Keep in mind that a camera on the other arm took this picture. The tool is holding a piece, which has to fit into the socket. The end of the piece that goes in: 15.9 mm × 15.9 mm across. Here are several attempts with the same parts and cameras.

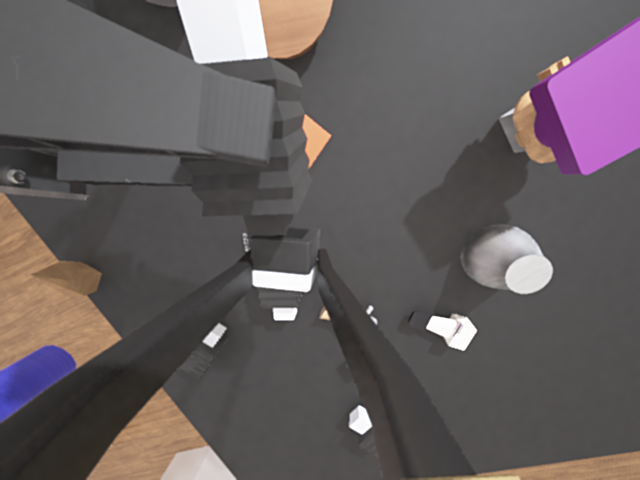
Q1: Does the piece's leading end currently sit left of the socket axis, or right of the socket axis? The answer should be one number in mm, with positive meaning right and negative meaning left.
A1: -7
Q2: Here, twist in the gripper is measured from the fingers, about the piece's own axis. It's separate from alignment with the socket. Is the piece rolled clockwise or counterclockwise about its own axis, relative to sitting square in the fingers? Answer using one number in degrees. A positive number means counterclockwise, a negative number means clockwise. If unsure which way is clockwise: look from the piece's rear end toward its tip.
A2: -16
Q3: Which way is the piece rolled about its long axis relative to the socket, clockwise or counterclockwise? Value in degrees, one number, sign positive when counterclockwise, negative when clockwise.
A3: 3
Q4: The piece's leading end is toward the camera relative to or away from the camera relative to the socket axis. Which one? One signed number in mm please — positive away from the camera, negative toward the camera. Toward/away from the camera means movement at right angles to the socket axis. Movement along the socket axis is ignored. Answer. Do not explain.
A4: -8
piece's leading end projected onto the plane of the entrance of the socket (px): (273, 237)
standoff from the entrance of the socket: 5 mm

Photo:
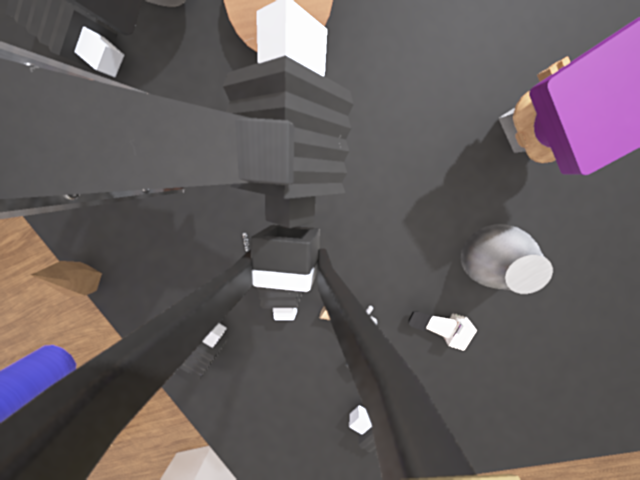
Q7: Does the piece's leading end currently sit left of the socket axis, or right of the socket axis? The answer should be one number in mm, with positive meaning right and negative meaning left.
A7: 1
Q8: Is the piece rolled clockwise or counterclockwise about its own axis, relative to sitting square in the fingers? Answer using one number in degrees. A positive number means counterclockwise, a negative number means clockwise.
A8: -31
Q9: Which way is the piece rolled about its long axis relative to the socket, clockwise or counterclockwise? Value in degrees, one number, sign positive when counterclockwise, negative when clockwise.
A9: -31
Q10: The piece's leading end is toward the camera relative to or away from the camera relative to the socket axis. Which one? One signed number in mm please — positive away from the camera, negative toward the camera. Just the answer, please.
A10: -4
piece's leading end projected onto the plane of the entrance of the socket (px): (290, 234)
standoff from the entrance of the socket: 6 mm

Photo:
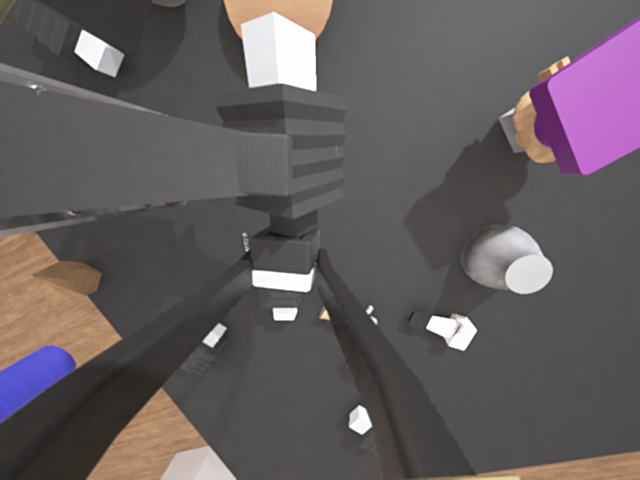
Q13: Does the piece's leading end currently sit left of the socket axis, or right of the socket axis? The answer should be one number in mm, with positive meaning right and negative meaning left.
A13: 3
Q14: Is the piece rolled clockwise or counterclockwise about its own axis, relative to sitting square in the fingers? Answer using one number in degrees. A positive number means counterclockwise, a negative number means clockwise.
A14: -26
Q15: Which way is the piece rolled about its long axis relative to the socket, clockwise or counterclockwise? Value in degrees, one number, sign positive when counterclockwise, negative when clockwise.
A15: -26
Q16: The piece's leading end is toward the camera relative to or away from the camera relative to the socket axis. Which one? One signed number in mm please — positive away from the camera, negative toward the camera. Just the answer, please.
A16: -1
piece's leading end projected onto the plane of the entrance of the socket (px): (294, 232)
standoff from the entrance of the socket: 2 mm

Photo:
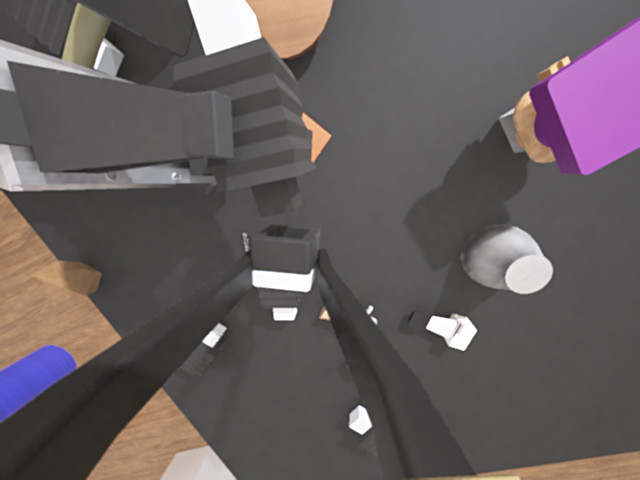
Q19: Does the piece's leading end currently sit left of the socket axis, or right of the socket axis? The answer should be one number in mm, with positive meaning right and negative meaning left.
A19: -3
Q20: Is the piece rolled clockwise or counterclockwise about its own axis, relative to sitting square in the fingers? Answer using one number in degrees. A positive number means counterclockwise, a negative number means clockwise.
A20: 19
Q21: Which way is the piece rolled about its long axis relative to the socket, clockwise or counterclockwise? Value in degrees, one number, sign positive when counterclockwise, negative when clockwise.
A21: 1
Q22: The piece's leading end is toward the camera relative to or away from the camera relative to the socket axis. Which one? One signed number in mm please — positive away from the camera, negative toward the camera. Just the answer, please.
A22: -1
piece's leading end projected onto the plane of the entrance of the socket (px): (282, 233)
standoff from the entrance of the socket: 11 mm

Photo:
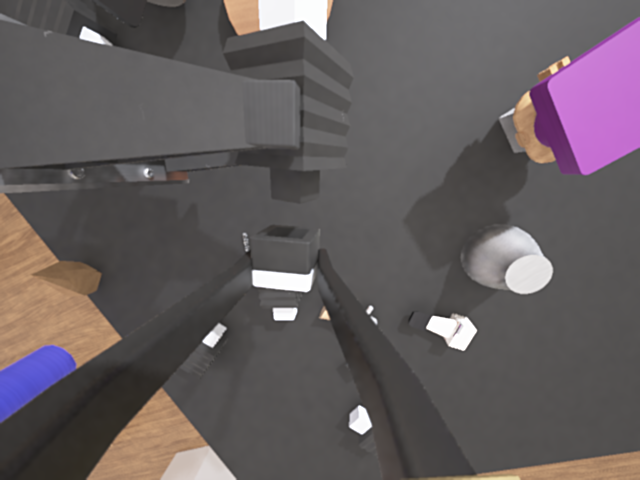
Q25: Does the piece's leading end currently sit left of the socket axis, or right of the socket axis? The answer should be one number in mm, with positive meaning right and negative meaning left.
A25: 4
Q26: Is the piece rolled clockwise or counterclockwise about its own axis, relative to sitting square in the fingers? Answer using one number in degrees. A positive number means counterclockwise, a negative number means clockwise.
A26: -20
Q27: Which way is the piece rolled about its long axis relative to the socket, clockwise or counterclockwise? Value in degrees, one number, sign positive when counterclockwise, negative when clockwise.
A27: -21
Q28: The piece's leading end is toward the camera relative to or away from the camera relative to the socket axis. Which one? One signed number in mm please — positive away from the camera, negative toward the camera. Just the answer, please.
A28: -1
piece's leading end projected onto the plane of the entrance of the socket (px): (295, 233)
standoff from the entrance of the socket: 16 mm

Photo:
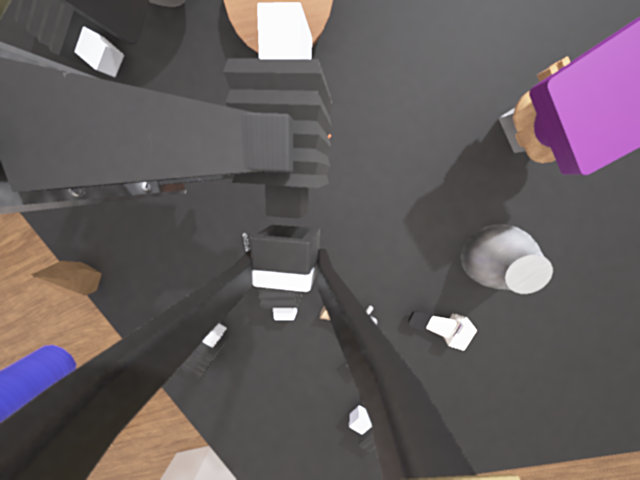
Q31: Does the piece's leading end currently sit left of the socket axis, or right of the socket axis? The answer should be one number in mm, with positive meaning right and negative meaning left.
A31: 0
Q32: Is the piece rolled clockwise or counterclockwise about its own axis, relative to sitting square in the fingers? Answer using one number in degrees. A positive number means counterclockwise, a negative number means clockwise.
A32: 0
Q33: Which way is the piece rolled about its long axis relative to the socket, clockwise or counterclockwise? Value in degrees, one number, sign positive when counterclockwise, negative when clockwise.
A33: 0
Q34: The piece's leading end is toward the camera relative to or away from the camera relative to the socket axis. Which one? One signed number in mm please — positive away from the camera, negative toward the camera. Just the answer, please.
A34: 0
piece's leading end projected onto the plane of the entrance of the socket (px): (288, 232)
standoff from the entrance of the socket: 9 mm

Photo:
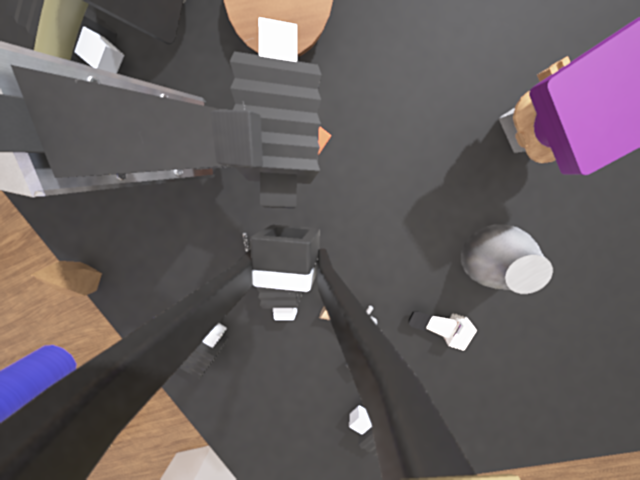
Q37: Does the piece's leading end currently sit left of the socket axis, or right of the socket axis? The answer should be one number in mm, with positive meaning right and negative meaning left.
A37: -4
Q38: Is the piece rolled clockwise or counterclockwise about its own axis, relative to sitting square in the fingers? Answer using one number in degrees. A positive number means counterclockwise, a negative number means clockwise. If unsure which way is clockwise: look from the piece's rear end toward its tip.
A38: 30
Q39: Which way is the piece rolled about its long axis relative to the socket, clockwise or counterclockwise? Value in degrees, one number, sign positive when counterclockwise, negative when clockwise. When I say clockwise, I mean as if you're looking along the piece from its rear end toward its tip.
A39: 17
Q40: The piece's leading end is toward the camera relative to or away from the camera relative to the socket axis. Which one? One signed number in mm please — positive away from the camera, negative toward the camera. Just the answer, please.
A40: 3
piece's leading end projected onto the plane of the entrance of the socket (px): (279, 231)
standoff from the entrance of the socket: 12 mm

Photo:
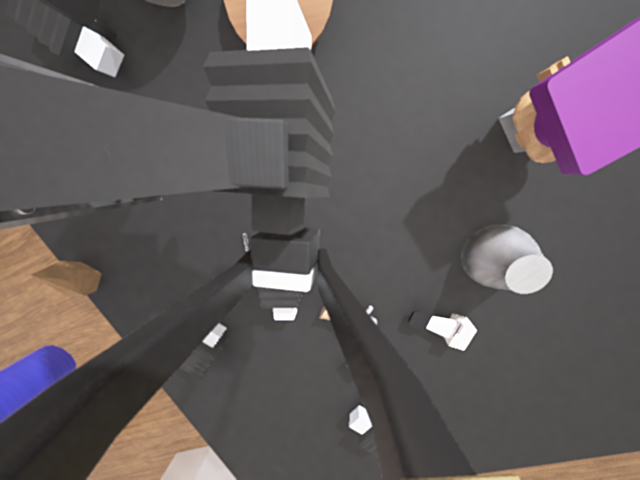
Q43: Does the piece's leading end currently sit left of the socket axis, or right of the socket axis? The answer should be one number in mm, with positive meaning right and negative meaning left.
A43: -4
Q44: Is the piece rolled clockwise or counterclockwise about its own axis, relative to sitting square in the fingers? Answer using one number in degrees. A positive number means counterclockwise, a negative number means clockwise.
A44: -9
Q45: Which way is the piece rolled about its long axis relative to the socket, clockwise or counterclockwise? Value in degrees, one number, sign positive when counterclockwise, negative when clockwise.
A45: -5
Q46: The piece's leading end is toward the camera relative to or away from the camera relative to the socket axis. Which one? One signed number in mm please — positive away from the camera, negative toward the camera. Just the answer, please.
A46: -16
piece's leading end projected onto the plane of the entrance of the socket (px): (279, 241)
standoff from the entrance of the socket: 5 mm
